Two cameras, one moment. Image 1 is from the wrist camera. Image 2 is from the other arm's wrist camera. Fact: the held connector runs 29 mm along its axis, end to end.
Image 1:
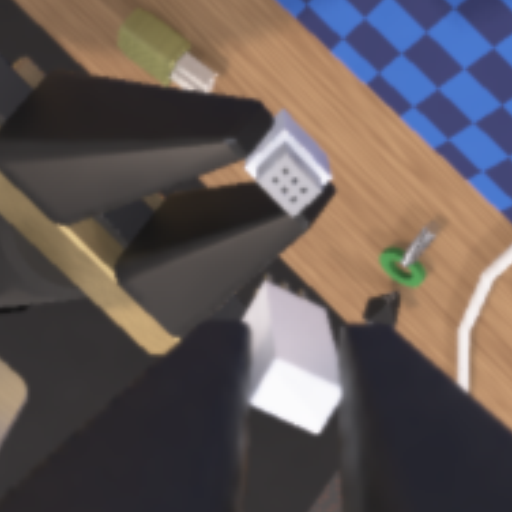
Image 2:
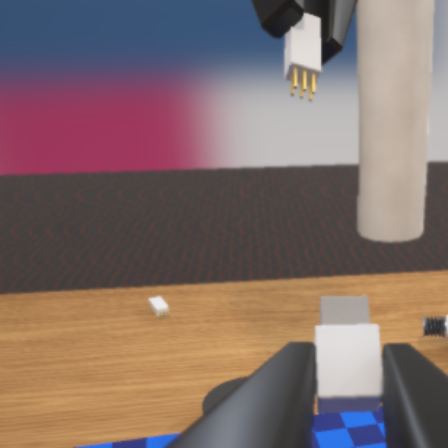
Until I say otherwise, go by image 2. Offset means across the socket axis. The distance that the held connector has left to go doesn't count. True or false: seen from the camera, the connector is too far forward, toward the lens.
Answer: False
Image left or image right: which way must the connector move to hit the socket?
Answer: Image right
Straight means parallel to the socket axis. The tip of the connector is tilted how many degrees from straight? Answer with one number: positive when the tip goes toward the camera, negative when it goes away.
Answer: +2°
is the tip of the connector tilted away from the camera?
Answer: no
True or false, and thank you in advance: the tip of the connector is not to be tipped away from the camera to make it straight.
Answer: False
